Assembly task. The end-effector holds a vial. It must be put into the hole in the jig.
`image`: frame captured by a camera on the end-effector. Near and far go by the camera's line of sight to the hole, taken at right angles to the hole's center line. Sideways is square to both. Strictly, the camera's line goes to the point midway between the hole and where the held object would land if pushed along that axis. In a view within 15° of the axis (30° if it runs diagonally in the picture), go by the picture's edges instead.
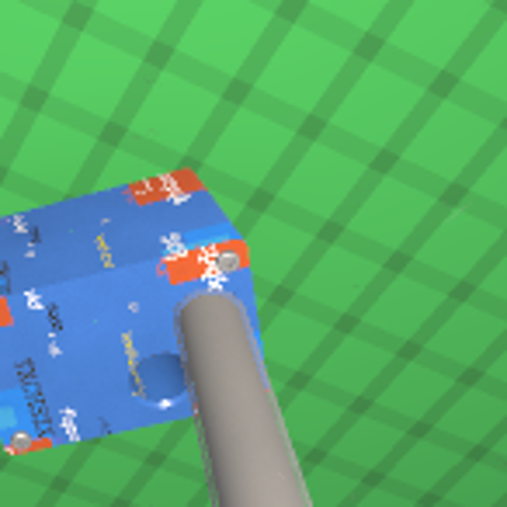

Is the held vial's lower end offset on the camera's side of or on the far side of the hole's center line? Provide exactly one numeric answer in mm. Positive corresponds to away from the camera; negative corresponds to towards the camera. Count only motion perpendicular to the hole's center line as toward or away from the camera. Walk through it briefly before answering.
Leading end at (207, 313), hole at (162, 380)
Gap along the axis ≈ 29.5 mm
Pushed straight in, it lands at (173, 248)
Its miss has a component of 119.3 px towards the camera
Scale that way ≈ 3.1 px/mm
Offset = 119.3 / 3.1 = 38.5 mm
Final answer: -38.5
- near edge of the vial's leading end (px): (198, 290)
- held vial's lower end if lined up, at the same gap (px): (192, 458)
